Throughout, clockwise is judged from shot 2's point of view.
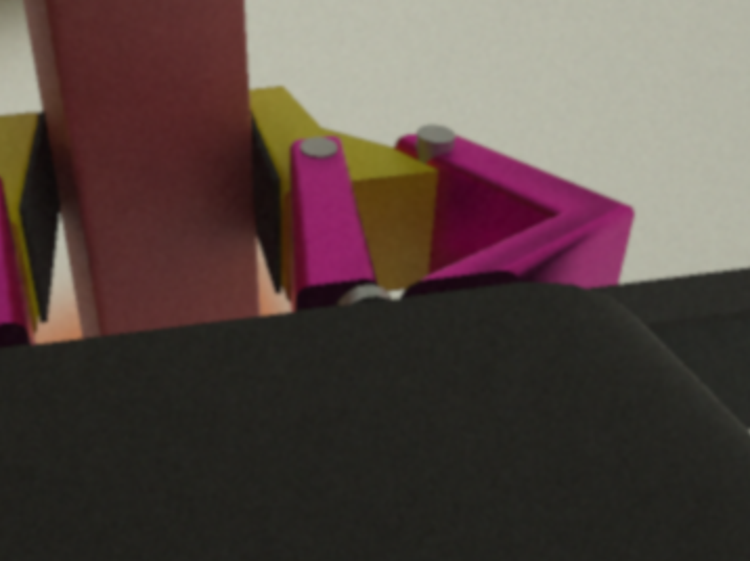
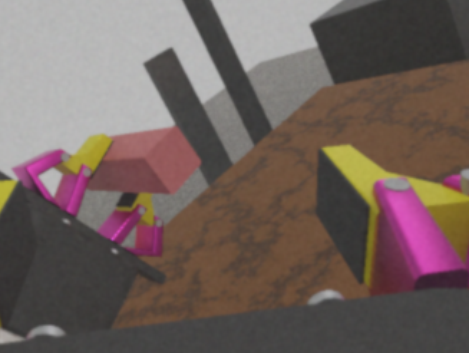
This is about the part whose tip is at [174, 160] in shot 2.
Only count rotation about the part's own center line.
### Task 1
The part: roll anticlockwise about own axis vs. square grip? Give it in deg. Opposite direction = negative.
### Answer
-16

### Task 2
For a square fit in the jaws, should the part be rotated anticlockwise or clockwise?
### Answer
Anticlockwise

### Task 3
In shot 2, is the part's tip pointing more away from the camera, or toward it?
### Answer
Toward
